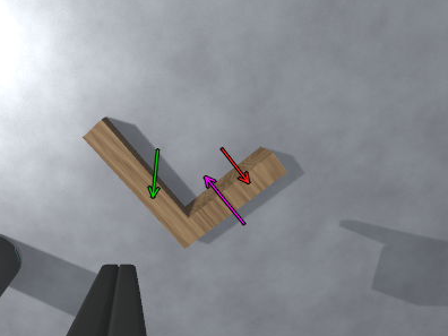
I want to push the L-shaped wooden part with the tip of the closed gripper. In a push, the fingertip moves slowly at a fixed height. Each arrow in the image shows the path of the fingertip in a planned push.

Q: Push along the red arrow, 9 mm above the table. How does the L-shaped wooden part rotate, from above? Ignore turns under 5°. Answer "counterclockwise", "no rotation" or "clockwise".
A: clockwise
